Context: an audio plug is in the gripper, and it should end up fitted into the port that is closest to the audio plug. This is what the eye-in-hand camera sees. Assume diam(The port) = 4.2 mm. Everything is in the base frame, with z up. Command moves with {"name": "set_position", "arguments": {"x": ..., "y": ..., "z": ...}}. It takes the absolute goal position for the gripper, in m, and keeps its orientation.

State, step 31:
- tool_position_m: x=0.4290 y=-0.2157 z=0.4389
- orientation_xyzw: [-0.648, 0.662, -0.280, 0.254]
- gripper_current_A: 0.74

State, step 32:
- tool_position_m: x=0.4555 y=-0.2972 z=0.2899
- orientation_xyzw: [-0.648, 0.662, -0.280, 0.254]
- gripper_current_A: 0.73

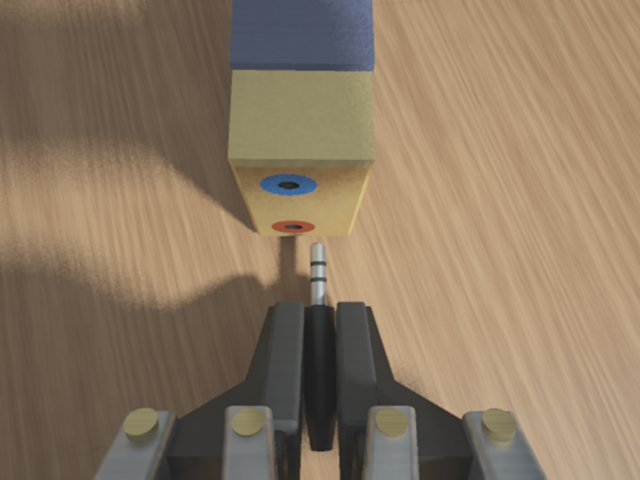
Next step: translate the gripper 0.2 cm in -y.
{"name": "set_position", "arguments": {"x": 0.4555, "y": -0.2992, "z": 0.2899}}
